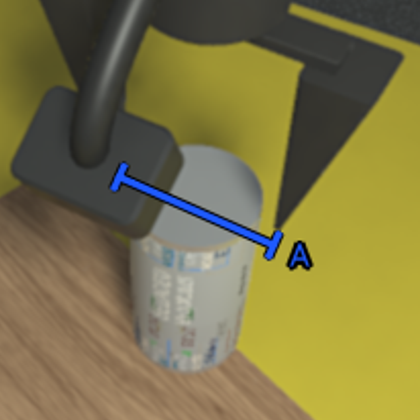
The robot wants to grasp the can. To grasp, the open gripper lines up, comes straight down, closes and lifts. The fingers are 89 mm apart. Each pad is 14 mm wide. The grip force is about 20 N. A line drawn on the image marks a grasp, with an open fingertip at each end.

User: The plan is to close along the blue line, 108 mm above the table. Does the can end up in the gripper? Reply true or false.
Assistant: true
